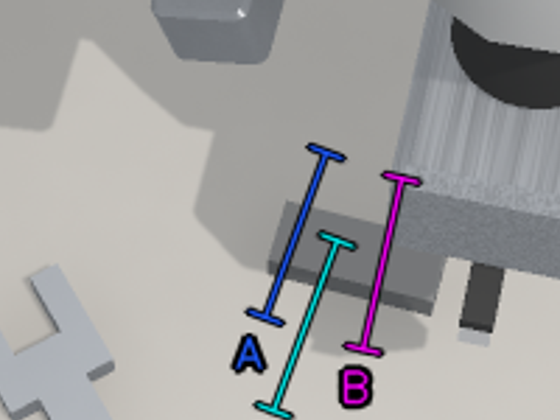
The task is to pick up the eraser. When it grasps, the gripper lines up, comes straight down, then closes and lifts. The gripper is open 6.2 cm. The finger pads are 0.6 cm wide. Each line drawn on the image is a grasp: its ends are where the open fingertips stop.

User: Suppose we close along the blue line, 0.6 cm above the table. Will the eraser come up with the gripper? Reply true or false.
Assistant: true
